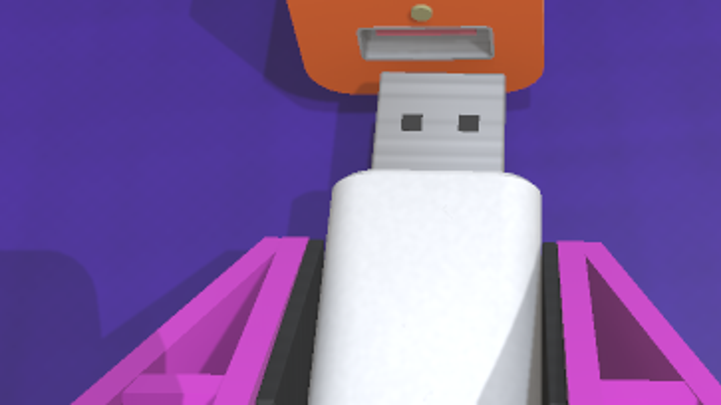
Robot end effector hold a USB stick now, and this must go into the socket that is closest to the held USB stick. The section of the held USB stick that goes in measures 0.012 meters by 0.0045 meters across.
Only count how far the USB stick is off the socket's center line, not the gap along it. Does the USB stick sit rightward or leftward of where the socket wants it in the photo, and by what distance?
Rightward, 2 mm
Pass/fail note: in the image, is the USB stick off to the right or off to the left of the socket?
Off to the right
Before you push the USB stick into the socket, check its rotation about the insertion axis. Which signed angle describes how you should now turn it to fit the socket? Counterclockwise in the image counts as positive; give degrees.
+3°
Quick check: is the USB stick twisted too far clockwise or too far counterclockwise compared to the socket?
clockwise
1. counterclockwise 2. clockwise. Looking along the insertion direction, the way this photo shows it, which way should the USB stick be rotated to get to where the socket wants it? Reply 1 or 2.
1
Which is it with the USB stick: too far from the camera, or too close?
Too far from the camera, 3 mm.
